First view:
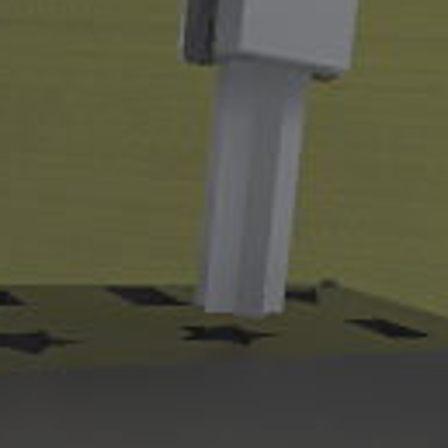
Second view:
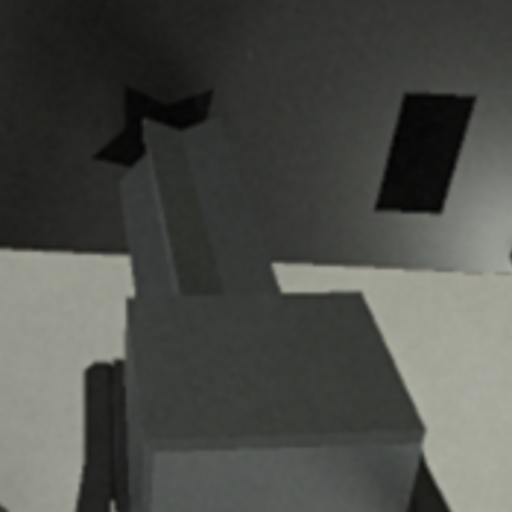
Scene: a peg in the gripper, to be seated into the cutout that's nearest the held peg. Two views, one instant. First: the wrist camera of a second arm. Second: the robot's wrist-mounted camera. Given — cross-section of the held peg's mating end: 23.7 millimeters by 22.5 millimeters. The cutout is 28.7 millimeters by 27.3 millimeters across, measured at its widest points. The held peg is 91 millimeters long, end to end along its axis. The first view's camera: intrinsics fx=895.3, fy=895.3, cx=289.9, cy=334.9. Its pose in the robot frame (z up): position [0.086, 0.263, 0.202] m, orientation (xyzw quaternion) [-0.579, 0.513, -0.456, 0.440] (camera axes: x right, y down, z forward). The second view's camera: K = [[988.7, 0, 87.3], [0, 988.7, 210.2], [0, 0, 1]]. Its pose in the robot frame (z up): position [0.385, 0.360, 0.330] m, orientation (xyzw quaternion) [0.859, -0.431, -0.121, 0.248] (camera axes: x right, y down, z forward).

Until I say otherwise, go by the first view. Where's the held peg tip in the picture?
[237, 309]

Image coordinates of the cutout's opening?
[224, 333]

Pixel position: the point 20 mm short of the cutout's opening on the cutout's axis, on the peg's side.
[229, 259]

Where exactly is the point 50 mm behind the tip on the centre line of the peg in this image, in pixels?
[256, 118]

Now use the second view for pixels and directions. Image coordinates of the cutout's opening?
[162, 141]

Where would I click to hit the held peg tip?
[179, 162]

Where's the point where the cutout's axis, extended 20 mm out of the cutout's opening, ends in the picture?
[170, 192]

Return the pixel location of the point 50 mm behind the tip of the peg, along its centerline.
[219, 322]

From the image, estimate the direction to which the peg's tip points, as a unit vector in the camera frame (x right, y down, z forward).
[-0.05, -0.53, 0.85]

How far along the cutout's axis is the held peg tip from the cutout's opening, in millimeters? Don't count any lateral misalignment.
6.7 mm

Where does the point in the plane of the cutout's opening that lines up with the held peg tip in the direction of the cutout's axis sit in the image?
[176, 146]

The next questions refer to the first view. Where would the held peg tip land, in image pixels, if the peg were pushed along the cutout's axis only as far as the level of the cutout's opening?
[235, 334]

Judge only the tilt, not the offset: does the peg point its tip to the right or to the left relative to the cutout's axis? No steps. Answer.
Left

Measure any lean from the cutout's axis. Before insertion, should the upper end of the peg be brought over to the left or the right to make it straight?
left

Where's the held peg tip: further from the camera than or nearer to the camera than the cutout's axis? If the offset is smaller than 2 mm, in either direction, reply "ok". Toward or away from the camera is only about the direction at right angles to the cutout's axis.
ok

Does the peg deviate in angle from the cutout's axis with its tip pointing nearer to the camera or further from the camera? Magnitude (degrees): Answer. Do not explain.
Nearer, 1°
